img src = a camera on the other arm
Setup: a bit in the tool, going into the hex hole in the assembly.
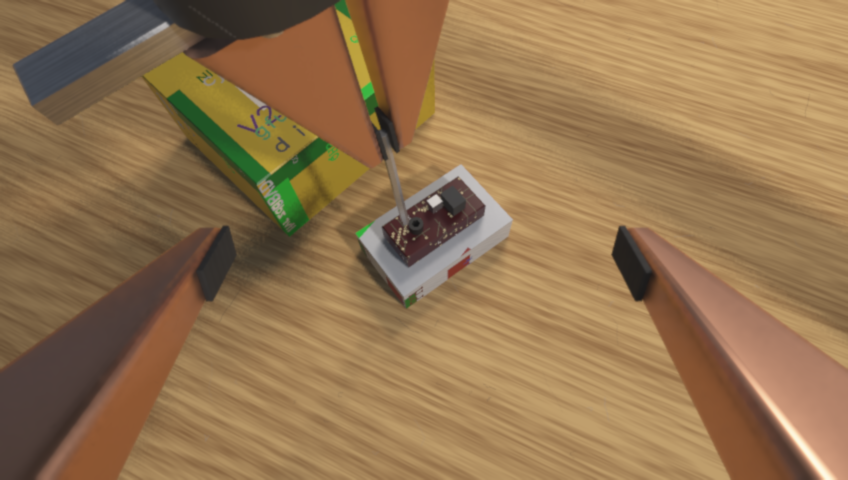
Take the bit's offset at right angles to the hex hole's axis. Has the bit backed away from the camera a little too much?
No

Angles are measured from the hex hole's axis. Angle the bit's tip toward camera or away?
toward

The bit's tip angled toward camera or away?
away

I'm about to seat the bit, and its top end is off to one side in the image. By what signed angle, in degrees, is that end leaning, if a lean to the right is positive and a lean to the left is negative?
-2°

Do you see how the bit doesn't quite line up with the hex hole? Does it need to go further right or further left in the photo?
It needs to go further right.
